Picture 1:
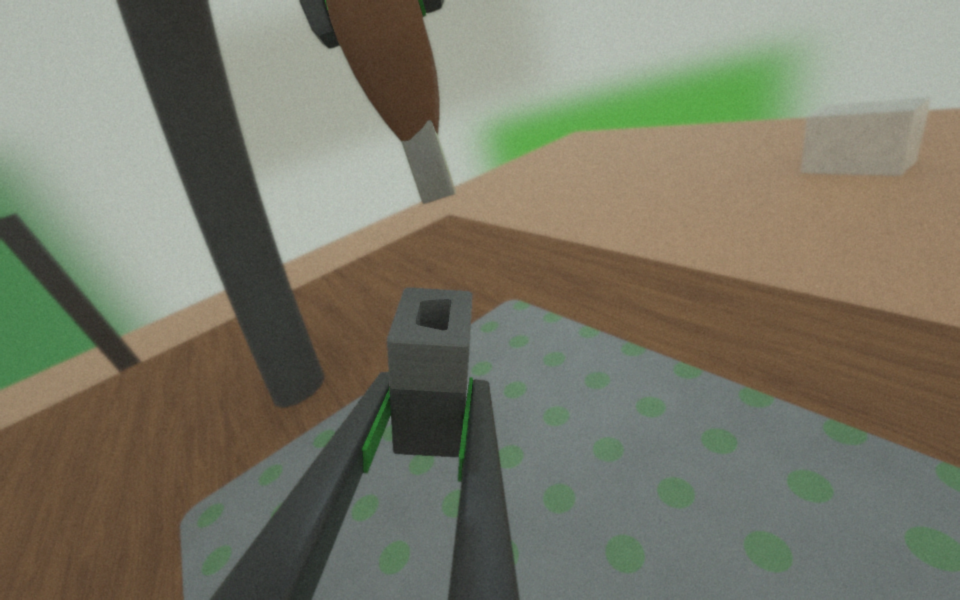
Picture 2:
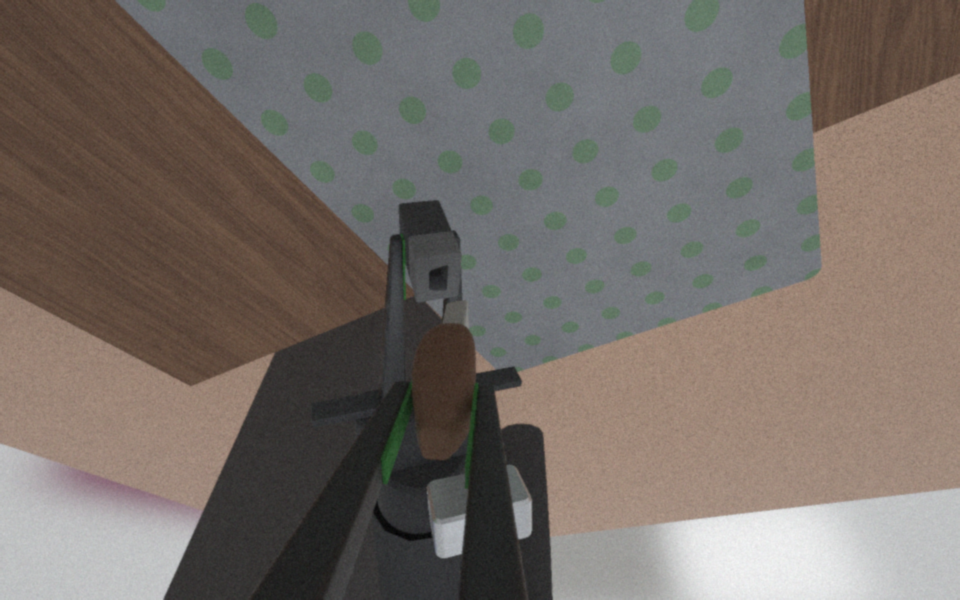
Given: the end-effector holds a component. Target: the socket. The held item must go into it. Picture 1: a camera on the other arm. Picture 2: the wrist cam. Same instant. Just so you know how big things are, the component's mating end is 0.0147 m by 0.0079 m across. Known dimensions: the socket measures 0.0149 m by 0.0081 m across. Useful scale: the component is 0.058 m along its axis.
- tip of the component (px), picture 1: (440, 199)
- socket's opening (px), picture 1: (433, 313)
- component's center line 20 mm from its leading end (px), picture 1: (411, 111)
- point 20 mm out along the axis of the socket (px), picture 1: (435, 239)
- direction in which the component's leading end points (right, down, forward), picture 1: [0.30, 0.92, 0.23]
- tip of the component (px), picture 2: (457, 315)
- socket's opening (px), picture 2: (438, 279)
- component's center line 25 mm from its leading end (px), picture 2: (450, 359)
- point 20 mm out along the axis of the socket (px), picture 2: (450, 314)
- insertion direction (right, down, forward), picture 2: [-0.30, -0.72, 0.63]
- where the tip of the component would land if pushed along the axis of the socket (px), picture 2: (439, 266)
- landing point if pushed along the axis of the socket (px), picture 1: (438, 298)
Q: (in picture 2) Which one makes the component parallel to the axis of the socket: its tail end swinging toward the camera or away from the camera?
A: away
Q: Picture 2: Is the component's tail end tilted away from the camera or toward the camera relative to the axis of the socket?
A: toward
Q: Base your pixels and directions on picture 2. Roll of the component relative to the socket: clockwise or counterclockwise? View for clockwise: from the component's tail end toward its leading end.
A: counterclockwise
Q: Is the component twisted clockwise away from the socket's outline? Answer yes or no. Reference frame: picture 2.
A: No
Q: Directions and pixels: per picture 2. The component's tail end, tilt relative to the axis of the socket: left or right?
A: left
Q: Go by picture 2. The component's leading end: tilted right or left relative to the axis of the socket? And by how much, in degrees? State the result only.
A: 16° right
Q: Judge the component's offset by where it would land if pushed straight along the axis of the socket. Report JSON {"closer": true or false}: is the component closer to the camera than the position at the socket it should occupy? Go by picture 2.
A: {"closer": true}
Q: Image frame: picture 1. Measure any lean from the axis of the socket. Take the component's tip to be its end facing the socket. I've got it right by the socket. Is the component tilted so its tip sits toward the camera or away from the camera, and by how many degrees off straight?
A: Tip toward the camera, 18°
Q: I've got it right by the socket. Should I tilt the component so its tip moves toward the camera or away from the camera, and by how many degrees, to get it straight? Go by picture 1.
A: Tip away from the camera, 18°
